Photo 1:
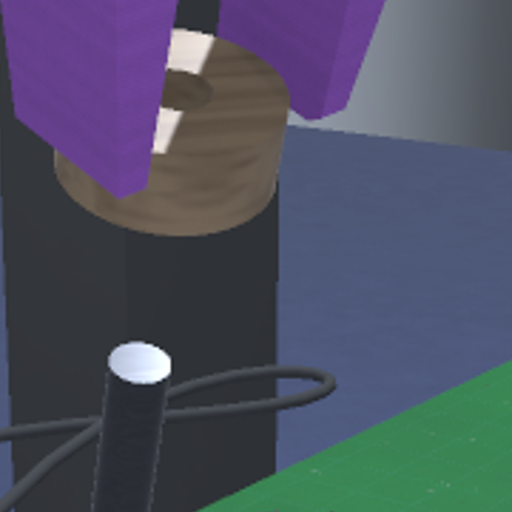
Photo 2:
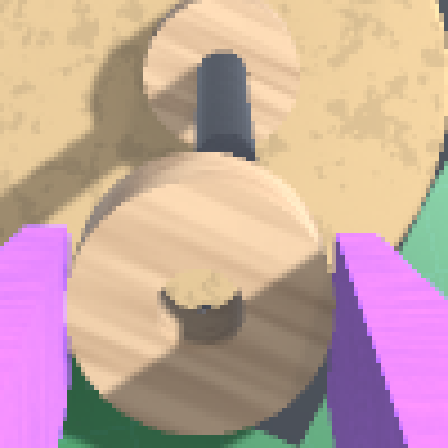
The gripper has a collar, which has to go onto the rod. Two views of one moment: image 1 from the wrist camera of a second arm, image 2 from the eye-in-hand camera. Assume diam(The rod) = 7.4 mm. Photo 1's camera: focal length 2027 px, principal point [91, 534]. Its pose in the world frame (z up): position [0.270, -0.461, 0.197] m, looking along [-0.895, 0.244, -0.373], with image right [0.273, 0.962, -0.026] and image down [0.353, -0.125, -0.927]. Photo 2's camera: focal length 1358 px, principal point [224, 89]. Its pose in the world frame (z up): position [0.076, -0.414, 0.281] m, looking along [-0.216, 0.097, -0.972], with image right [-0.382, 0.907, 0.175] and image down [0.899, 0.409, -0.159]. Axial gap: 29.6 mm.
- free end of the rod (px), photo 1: [140, 362]
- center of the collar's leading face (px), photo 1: [165, 170]
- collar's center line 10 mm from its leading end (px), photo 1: [175, 89]
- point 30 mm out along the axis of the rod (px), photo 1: [168, 149]
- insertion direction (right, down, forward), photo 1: [-0.09, 0.71, 0.70]
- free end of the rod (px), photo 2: [225, 164]
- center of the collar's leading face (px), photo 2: [201, 271]
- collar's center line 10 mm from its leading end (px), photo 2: [200, 310]
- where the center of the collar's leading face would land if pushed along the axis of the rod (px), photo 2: [203, 184]
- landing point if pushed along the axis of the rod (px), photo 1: [137, 381]
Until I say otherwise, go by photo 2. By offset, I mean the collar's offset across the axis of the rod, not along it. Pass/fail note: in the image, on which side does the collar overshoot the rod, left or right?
Left
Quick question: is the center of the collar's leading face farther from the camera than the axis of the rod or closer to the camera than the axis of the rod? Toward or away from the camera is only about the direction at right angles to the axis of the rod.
farther
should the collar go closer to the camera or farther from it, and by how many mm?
closer to the camera, 2.4 mm
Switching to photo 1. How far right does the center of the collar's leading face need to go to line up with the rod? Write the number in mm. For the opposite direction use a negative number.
+0.1
